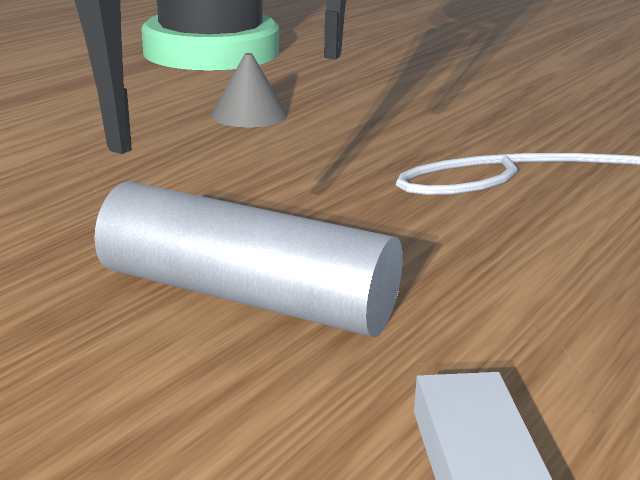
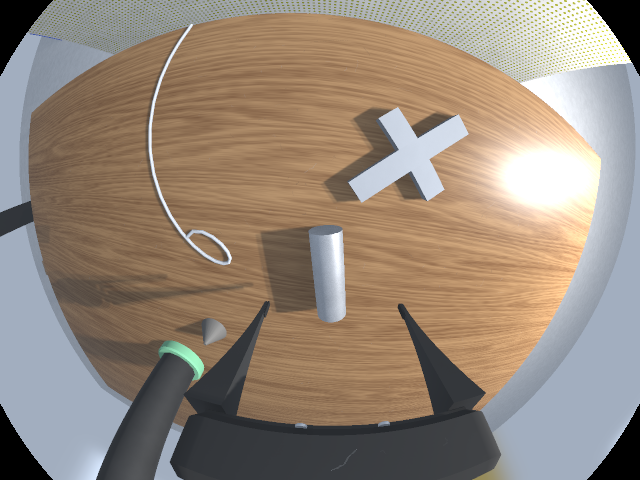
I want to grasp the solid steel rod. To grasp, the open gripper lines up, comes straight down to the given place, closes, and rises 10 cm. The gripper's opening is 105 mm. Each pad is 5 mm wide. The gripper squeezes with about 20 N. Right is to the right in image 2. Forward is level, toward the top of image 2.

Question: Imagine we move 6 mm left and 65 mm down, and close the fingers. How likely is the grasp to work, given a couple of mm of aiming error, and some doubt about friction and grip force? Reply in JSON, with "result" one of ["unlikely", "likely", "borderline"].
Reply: {"result": "likely"}

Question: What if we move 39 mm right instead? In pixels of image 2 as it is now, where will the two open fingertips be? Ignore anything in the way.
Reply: [317, 305] and [438, 302]

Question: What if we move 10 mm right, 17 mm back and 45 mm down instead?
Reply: [291, 291] and [393, 292]

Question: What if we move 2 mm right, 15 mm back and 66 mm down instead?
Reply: [286, 279] and [381, 281]

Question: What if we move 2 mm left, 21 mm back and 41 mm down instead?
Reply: [278, 296] and [381, 298]
